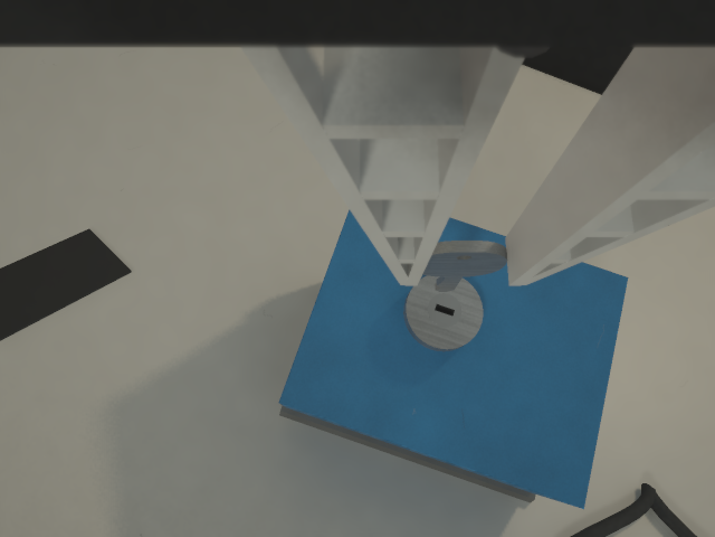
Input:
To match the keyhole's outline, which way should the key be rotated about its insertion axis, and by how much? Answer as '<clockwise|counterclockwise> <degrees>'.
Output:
clockwise 18
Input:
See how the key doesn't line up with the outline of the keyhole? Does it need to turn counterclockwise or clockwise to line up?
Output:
clockwise
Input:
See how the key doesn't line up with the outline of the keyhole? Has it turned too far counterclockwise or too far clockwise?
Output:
counterclockwise
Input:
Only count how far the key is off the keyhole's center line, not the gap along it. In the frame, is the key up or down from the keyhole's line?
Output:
It's up from the line in the frame.
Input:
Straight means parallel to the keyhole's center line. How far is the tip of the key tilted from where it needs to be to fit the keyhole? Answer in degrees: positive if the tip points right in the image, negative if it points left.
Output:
+5°
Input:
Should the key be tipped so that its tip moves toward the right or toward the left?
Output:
Its tip should move toward the left.
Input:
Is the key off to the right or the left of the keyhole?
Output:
It's off to the left.
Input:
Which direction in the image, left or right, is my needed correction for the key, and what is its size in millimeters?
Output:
Right, 4.1 mm
